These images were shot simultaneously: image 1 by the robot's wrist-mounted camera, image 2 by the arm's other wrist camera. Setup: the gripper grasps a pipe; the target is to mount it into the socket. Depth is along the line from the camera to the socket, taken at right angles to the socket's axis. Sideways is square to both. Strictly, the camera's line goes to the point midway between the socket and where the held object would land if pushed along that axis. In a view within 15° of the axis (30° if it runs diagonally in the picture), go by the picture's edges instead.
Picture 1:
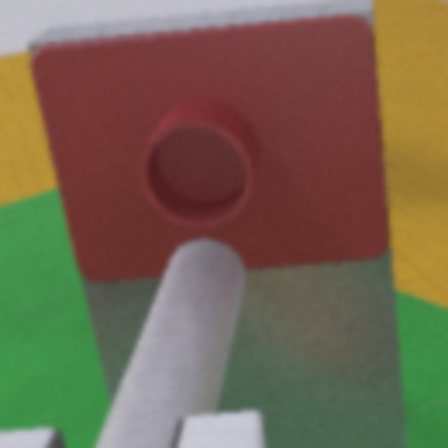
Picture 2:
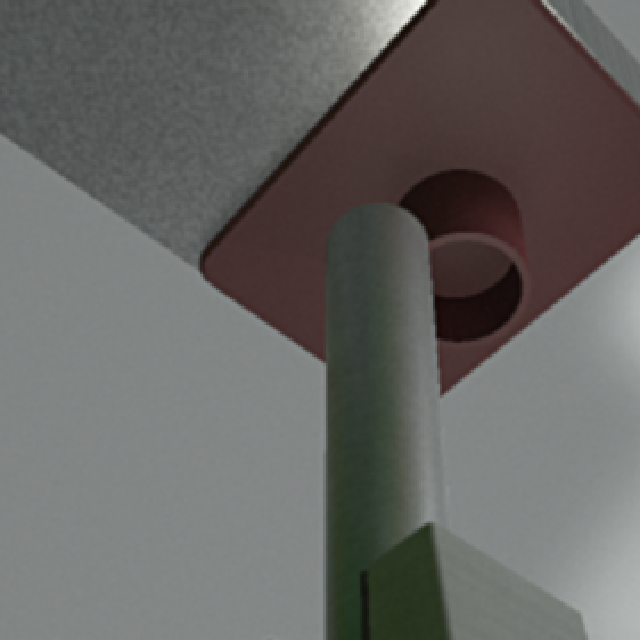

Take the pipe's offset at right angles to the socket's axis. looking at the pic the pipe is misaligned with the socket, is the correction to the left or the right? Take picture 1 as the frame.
to the left

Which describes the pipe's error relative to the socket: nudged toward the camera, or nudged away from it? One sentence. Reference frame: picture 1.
It's nudged away from the camera.

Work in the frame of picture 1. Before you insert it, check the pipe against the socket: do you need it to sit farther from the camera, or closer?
Closer

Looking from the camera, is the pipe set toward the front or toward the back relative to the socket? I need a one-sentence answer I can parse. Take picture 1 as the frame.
It is set toward the back.
